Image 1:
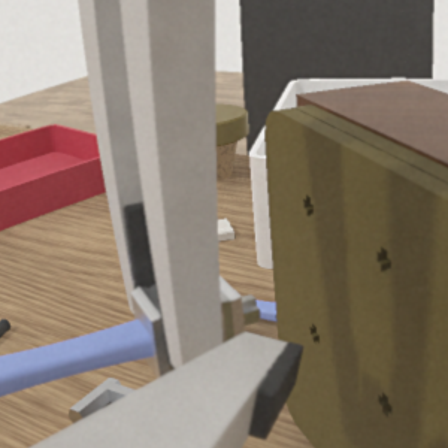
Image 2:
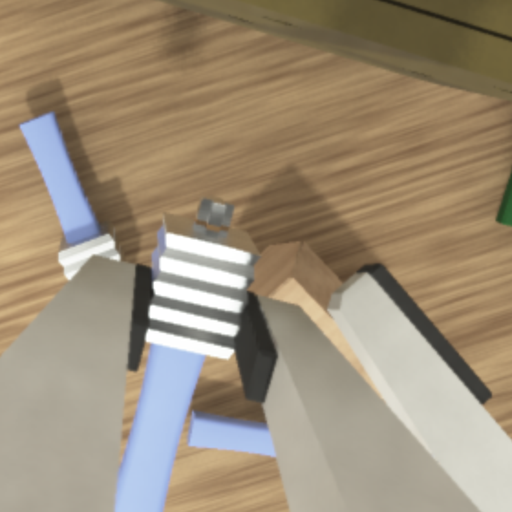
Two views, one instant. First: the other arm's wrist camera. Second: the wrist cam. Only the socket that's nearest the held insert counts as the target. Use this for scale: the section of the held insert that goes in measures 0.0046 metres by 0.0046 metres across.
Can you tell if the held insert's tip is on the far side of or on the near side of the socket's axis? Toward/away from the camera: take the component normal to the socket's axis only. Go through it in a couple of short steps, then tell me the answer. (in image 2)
Image 2: tip at [217, 200], socket at [281, 22]
Image 1: tip at [255, 308], socket at [384, 261]
Let g be the gap along the axis, d the offset away from image 2's camera, and s the offset to the right in image 2
s ≈ -0.7 mm
In image 2 it looks 25.4 mm out along the axis: 1.0 g + 0.05 d = 25.4
In image 1 it looks 2.4 mm across the axis (down is positive): 0.96 d + 0.28 s = 2.4
Solving: g = 25.3 mm, d = 2.7 mm
=> far side
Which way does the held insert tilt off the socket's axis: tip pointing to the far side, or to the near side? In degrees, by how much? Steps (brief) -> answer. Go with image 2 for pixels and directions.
If it were straight, the held insert would be seen about 101° from end-on
It's seen about 101° from end-on
Its tail end leans 101 - 101 = 0°
=> 0°
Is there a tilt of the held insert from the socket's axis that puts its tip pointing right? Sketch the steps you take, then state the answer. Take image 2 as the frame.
Tip at [217, 200]
30 mm back along its center line: [164, 399]
If it were straight, that would be at [155, 395]
The difference has a component of 10.1 px right
At about 7.04 px/mm, that's 10.1 / 7.04 = 1.4 mm
Its tail end leans asin(1.4 / 30) = 3° that way, so its tip points left
=> no
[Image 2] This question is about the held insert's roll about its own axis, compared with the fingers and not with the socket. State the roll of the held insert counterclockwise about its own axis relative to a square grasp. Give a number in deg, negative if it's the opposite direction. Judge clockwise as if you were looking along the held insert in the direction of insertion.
-3
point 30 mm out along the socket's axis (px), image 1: [228, 300]
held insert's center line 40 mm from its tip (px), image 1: [25, 369]
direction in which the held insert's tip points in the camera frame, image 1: [0.83, -0.21, 0.52]
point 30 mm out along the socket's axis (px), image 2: [211, 238]
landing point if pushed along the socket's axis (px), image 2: [275, 21]
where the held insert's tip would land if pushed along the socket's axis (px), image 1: [383, 275]
